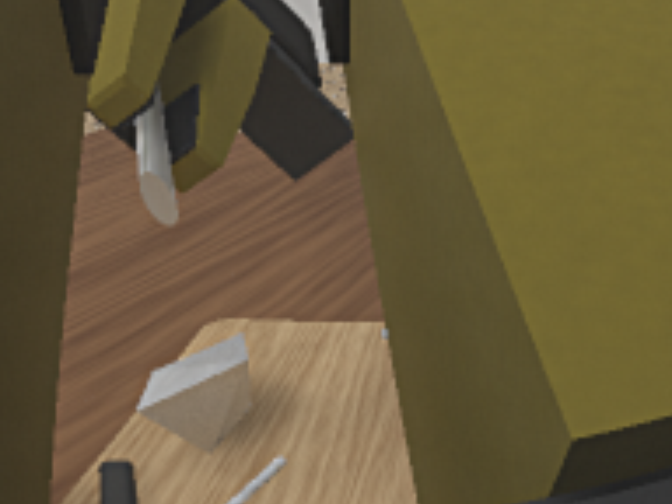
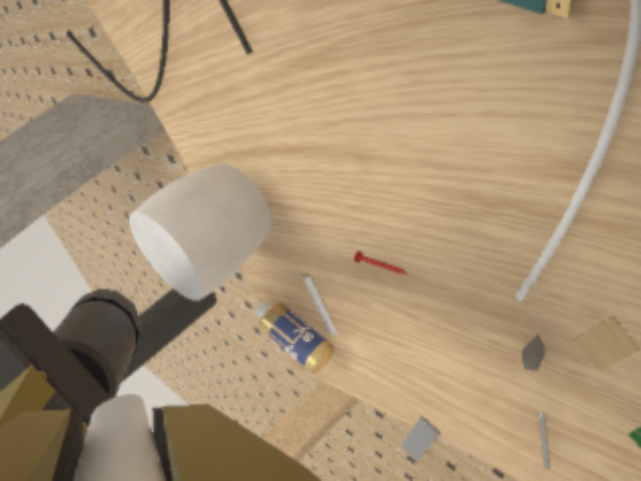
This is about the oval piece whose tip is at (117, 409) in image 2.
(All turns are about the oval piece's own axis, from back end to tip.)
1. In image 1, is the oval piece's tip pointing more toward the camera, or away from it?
Toward
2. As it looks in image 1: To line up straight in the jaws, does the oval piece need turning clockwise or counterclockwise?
Counterclockwise
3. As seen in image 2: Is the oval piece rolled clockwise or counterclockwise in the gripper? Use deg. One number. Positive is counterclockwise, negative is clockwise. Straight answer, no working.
+19
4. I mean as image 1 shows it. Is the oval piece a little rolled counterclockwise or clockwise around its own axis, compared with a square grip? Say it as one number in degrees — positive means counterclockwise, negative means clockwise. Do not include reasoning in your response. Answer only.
-19
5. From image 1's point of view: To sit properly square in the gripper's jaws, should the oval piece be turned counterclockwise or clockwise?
Counterclockwise
